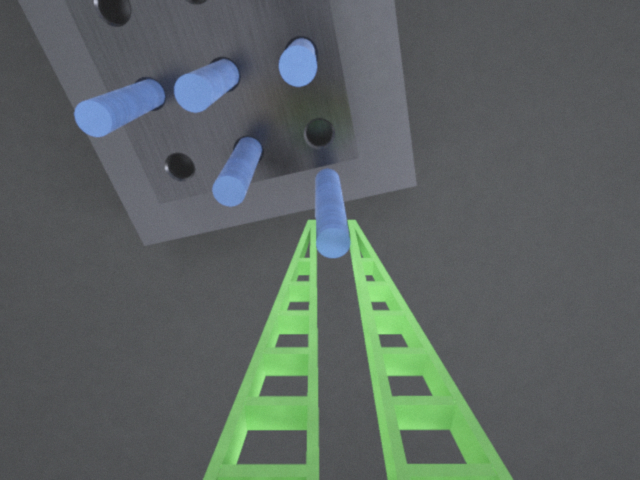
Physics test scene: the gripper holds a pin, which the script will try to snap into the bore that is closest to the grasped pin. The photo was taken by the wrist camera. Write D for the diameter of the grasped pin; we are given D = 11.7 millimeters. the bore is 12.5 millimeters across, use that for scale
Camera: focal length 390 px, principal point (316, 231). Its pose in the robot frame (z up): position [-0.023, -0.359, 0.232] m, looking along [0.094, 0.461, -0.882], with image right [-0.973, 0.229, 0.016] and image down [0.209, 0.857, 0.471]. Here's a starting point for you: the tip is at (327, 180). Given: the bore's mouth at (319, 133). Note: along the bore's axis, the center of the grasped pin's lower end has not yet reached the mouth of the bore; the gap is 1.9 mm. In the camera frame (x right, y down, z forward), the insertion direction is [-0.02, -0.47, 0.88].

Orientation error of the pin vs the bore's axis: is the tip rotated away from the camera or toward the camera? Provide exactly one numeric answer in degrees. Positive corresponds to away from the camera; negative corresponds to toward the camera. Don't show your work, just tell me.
1.4

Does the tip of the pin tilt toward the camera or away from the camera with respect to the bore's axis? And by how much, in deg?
1.4 degrees away

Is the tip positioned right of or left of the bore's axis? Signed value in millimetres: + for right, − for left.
1.5

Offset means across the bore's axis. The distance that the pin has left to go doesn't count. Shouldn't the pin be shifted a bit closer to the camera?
Yes

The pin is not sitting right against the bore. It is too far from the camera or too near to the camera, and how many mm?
Too far from the camera, by 22.3 mm.

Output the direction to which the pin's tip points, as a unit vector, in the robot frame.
[0.00, 0.03, -1.00]

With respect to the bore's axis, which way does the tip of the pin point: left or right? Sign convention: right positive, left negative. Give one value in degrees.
0.4

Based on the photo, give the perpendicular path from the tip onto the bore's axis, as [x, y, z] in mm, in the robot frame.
[-1.3, -22.3, 0.0]

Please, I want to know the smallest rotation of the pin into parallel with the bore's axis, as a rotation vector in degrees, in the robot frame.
[-1, 0, 0]

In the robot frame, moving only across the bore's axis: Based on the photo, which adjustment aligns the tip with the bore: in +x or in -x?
-x

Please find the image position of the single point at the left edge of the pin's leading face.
(315, 181)

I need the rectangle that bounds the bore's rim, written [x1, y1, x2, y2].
[306, 120, 332, 147]

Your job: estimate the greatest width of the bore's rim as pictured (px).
27

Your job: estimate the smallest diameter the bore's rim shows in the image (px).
27

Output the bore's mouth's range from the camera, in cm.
18.6 cm

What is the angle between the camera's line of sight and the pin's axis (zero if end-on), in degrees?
19.3

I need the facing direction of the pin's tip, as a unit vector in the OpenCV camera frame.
[-0.01, -0.45, 0.89]

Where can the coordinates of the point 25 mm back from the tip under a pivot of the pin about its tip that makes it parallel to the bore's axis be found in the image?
(329, 200)

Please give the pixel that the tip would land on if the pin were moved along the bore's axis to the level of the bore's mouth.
(327, 178)

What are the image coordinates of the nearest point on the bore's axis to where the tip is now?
(319, 135)
